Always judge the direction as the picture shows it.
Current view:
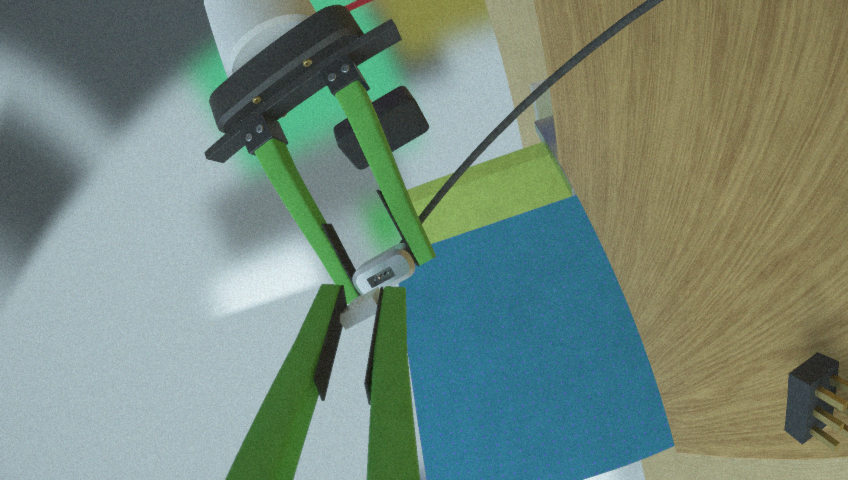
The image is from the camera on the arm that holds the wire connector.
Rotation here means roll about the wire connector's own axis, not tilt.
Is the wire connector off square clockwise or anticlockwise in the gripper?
Anticlockwise
